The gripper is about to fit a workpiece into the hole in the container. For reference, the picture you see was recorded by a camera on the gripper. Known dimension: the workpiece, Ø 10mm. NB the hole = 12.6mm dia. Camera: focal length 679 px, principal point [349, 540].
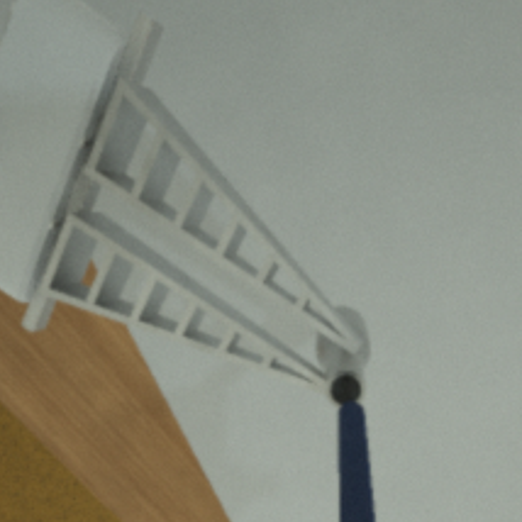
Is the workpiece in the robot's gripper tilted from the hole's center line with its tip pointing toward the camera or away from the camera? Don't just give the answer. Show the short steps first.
If it were straight, the workpiece would be seen about 21° from end-on
It's seen about 23° from end-on
Its back end leans 23 - 21 = 2° away from the camera, so its tip points toward the camera
Answer: Toward
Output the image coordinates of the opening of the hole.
[345, 390]
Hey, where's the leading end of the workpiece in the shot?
[351, 414]
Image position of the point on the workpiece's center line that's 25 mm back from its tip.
[353, 444]
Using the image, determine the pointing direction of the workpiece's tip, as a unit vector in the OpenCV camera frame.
[-0.02, -0.55, 0.83]
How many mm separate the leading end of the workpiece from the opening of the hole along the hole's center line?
Can't tell exactly from this far: probably 8 to 37 mm. A closer look would help.
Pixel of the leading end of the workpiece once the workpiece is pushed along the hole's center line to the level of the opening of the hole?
[349, 391]
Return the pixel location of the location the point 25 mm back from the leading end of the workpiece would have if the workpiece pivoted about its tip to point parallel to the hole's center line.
[353, 441]
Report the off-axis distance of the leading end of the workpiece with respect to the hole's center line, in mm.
1.6
